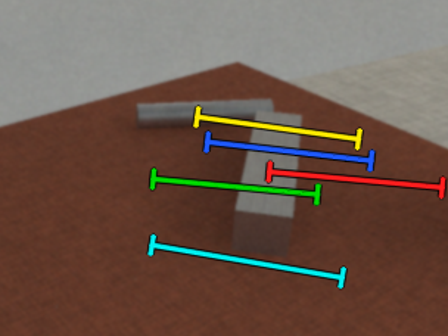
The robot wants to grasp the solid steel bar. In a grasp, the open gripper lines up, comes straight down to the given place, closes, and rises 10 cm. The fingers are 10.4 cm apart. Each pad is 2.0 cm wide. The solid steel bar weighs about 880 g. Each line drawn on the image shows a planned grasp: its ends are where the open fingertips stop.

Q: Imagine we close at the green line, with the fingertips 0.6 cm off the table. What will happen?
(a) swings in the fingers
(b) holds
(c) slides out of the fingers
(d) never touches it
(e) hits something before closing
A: b
